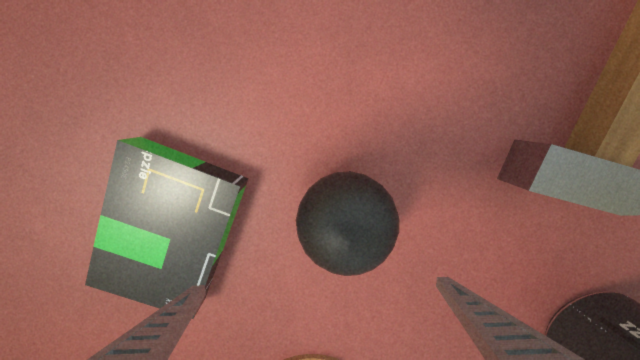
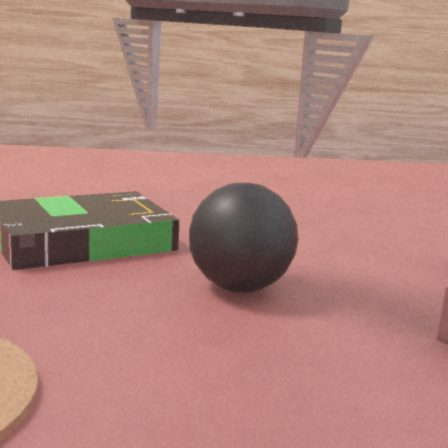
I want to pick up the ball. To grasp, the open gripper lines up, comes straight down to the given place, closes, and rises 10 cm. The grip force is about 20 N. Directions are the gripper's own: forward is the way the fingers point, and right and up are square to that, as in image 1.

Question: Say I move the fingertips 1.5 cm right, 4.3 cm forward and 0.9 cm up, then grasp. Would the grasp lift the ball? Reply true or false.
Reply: true

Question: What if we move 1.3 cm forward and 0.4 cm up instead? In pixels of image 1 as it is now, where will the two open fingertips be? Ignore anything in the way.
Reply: [216, 262] and [423, 254]
